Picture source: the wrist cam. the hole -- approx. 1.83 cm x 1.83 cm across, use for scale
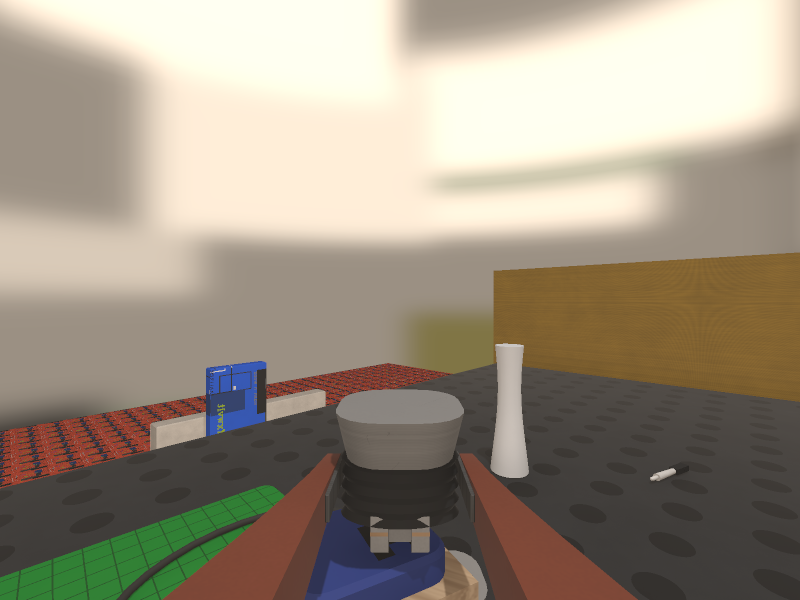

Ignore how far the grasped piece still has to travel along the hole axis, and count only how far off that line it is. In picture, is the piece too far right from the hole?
Yes
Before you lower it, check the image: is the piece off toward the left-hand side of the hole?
No
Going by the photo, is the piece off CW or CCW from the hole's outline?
It's off 27.7° CW.
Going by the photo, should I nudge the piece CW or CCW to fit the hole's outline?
Nudge it 27.7° CCW.
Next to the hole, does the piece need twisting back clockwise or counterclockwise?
counterclockwise
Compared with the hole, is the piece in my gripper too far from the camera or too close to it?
It's too close to the camera.
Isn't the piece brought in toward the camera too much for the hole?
Yes
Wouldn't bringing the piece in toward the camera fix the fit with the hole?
No
